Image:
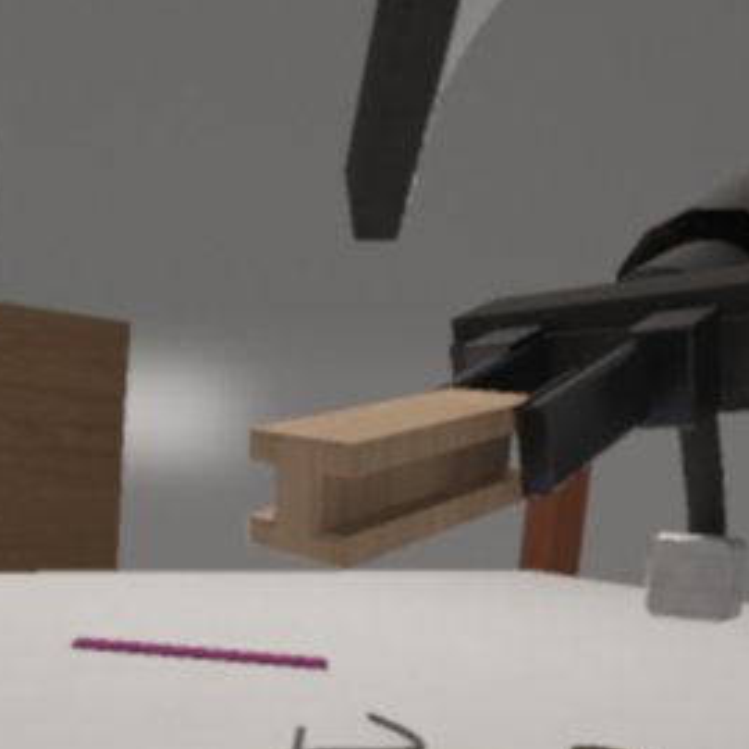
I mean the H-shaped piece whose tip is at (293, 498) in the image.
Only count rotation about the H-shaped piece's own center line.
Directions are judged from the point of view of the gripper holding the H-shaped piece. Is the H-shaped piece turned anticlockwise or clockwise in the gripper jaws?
anticlockwise
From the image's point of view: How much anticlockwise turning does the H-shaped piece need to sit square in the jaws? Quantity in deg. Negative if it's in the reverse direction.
8
